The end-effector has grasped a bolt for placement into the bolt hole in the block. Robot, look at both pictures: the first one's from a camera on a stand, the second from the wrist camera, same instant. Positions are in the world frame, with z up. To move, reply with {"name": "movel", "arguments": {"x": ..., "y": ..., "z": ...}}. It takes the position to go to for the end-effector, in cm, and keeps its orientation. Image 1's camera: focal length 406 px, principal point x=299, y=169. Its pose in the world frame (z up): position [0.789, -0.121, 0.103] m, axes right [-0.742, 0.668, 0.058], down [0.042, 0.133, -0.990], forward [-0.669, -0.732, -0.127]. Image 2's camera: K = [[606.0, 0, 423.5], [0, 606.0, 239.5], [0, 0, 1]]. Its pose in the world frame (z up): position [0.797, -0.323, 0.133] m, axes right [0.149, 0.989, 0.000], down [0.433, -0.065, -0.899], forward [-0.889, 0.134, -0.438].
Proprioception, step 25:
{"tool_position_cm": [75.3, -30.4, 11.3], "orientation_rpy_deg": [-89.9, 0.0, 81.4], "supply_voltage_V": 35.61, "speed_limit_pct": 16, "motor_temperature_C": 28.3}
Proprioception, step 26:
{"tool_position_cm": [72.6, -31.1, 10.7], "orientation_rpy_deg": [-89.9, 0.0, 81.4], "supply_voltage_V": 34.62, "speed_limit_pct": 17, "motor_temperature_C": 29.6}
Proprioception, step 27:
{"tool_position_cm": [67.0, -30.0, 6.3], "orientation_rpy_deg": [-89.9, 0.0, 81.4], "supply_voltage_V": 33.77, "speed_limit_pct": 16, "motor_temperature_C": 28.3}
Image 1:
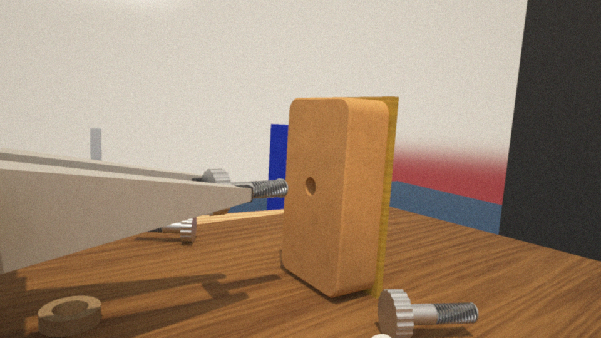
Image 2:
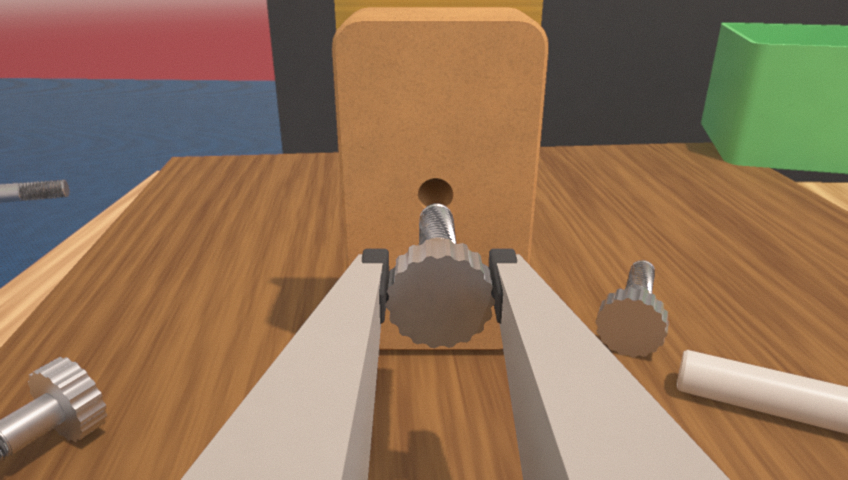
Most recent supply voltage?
33.77 V
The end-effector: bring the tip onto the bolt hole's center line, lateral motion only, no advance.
{"name": "movel", "arguments": {"x": 67.0, "y": -30.0, "z": 6.3}}
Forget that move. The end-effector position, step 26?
[72.6, -31.1, 10.7]
